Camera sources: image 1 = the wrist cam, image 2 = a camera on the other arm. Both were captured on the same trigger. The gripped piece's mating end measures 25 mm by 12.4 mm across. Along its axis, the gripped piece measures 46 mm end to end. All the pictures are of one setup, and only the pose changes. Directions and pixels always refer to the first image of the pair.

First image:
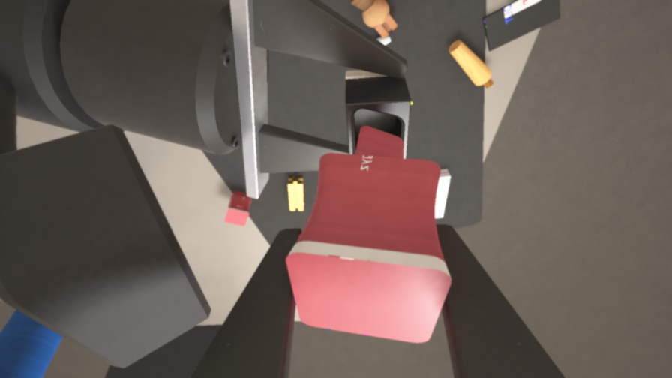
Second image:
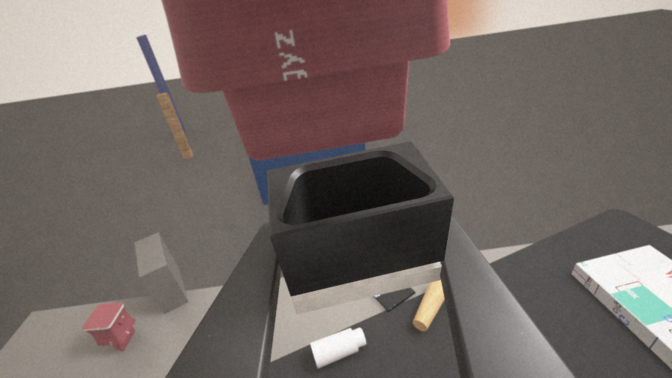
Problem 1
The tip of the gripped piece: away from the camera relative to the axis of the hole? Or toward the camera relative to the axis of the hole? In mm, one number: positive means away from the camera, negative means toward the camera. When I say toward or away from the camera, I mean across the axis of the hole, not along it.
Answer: -3.9

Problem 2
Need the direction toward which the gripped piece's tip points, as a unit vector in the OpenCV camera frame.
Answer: [0.17, -0.67, 0.72]

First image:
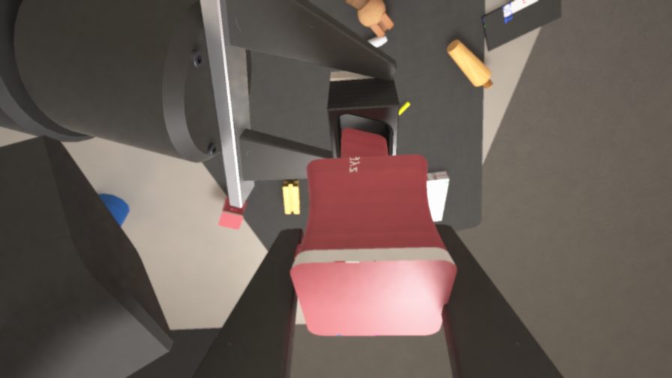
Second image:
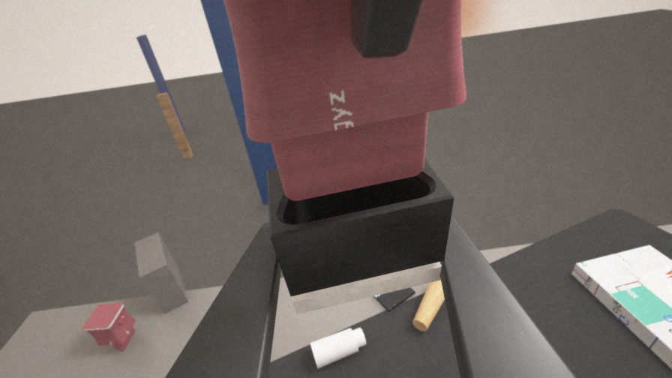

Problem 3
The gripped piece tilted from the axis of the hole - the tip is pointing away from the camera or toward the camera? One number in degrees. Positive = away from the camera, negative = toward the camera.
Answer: 0

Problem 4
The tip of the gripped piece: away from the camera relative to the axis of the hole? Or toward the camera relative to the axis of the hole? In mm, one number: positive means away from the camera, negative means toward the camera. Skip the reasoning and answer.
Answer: 0.0

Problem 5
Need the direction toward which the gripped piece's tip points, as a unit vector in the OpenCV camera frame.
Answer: [0.03, -0.68, 0.74]

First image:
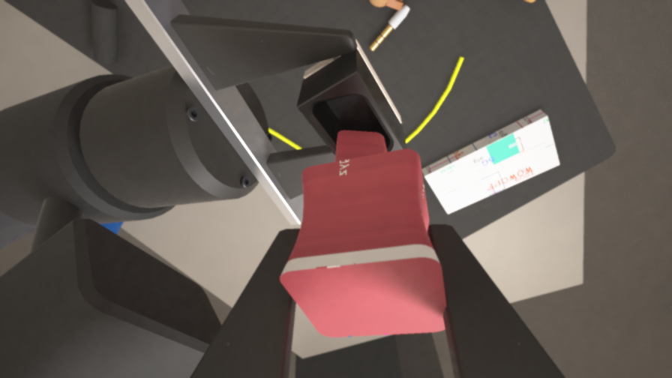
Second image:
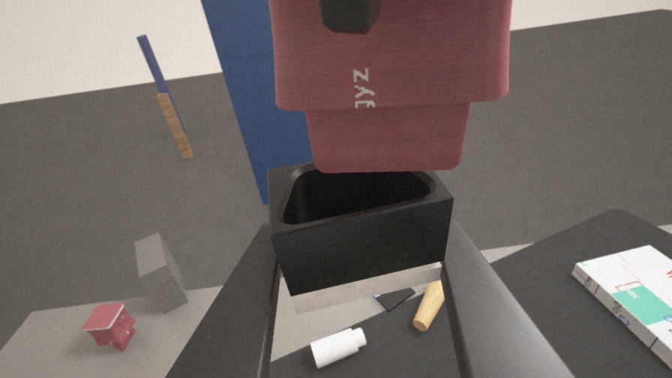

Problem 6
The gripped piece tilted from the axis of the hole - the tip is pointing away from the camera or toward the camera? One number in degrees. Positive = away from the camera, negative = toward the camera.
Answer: -1

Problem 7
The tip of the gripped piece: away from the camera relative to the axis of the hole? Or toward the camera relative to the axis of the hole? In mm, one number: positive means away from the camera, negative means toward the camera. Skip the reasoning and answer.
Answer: 6.1

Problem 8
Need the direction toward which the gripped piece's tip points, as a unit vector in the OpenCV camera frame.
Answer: [0.06, -0.69, 0.72]

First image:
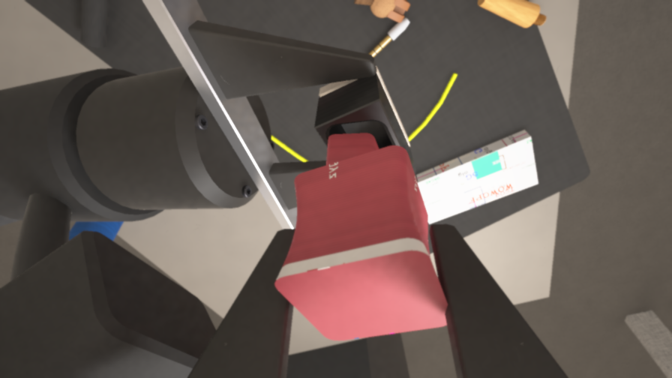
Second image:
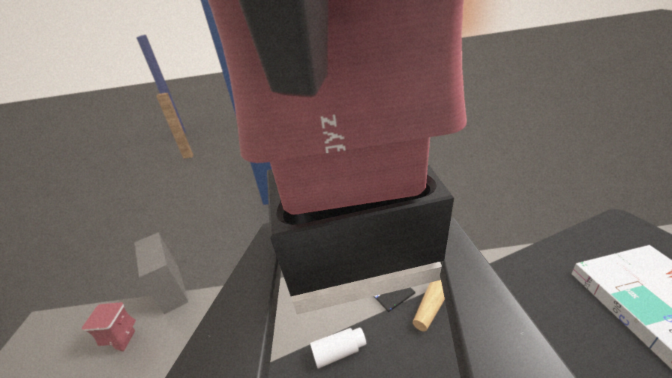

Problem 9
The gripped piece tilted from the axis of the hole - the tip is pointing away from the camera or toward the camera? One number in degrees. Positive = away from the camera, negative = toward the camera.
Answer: 0

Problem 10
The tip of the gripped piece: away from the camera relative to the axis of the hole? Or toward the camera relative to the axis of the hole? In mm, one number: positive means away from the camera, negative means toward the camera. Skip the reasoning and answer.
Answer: 0.4

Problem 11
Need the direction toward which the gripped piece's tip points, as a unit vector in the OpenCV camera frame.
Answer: [0.03, -0.68, 0.74]
